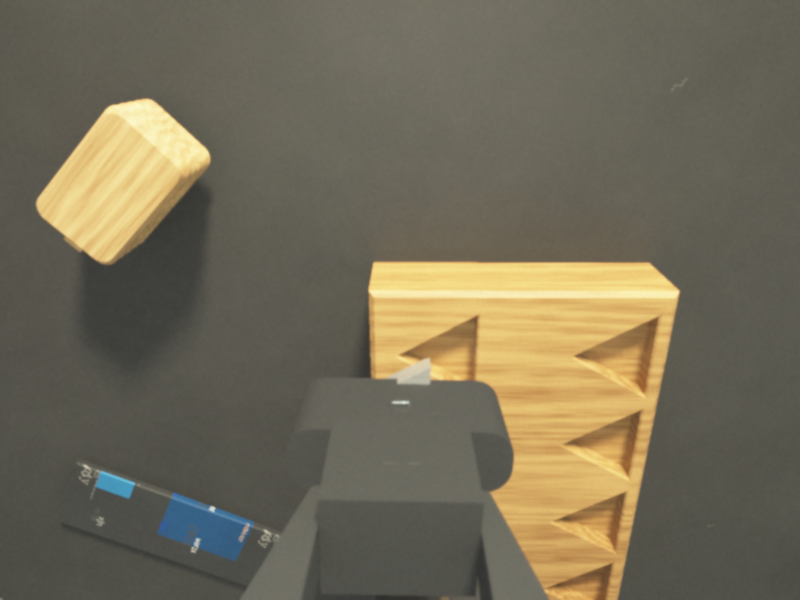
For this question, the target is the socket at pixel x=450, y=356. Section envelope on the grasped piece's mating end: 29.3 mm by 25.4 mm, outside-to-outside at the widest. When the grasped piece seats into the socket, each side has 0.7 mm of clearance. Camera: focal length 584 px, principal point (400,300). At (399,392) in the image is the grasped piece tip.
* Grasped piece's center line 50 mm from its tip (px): (399,503)
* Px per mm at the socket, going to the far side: 2.5
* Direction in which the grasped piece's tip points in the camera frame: [0.00, -0.36, 0.93]
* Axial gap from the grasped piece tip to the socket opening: 29.0 mm
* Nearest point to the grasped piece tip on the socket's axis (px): (455,402)
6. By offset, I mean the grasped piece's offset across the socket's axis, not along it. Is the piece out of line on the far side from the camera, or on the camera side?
On the camera side, 4.2 mm.
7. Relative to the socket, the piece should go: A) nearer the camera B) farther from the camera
B
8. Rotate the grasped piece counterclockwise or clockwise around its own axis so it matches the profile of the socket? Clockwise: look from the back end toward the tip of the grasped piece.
Counterclockwise
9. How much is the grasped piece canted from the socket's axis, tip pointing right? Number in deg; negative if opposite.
-1
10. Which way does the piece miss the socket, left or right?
left
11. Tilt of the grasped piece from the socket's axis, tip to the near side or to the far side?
Far side
